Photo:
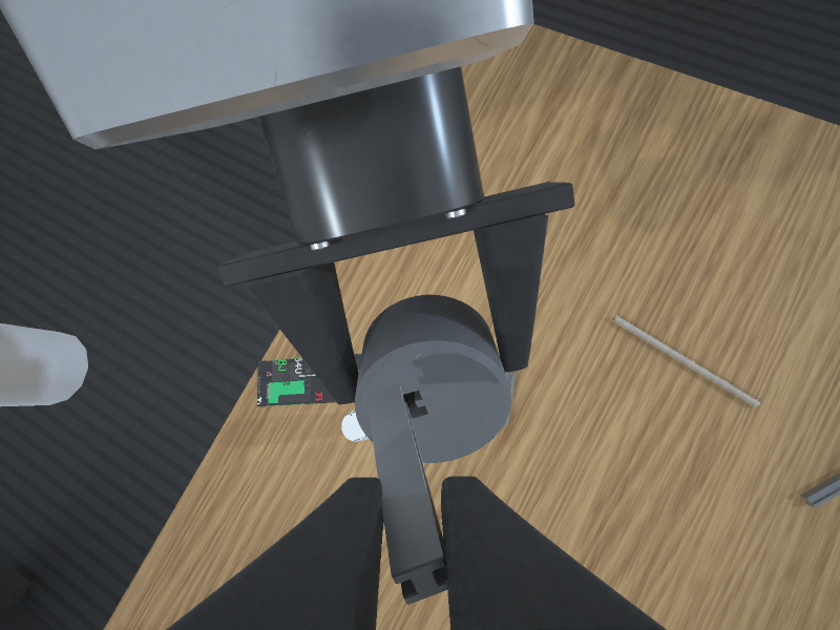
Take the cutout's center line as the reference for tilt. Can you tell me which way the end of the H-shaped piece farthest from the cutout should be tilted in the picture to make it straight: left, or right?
Left
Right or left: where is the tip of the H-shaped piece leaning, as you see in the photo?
left
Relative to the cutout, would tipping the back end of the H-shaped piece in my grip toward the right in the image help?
No
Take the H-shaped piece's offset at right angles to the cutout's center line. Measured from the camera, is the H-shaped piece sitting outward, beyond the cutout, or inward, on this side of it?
Inward
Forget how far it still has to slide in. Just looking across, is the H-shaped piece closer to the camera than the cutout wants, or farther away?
closer
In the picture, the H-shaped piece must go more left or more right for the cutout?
More right
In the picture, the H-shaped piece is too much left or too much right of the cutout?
Too much left
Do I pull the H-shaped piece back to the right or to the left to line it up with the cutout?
right
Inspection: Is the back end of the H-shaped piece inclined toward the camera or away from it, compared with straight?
The back end is inclined 3° toward the camera.
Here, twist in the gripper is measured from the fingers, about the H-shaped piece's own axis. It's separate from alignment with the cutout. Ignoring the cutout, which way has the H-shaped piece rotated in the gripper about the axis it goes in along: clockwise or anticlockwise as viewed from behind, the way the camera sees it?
anticlockwise
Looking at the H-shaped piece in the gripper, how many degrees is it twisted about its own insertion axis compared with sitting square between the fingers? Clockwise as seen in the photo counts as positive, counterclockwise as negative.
-16°
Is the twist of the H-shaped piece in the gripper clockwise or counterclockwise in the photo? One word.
counterclockwise
